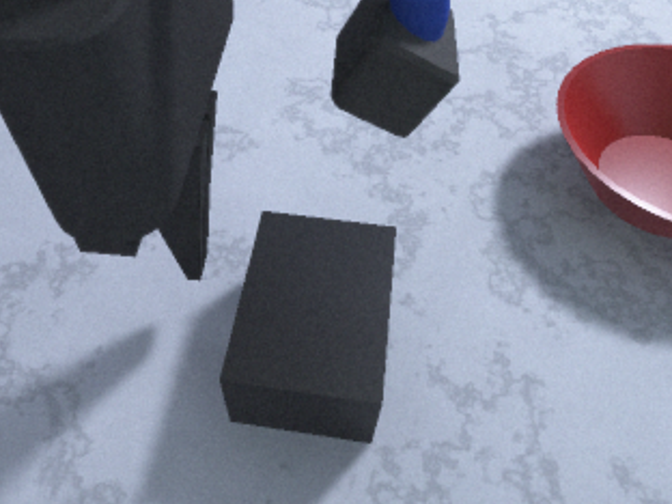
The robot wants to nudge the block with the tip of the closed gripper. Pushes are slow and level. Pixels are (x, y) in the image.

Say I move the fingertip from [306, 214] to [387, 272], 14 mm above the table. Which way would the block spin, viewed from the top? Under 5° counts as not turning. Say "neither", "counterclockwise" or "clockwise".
clockwise
